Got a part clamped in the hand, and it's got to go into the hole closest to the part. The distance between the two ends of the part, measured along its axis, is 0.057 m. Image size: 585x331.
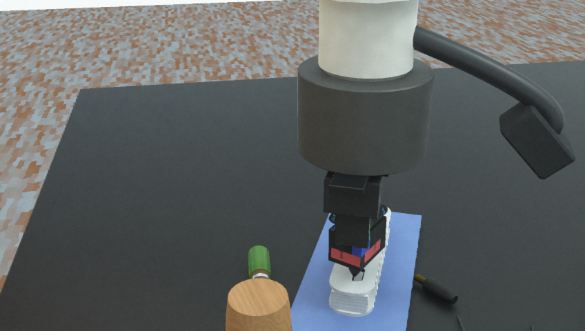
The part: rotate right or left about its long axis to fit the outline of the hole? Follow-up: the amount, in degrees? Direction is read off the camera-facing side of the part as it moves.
right, 20°

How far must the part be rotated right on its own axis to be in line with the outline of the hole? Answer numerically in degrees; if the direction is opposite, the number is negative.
20

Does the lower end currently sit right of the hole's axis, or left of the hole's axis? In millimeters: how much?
left, 1.6 mm

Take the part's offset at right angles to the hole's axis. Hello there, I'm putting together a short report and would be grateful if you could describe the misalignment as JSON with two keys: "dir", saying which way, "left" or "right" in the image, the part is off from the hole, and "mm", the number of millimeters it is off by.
{"dir": "left", "mm": 1.6}
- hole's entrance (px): [358, 274]
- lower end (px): [356, 274]
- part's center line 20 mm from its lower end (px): [357, 250]
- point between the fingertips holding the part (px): [357, 227]
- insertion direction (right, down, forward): [0.00, 0.90, 0.44]
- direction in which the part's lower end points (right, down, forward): [0.01, 0.90, 0.43]

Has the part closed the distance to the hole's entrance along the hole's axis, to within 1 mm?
yes
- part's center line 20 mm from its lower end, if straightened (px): [357, 250]
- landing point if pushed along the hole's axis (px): [356, 274]
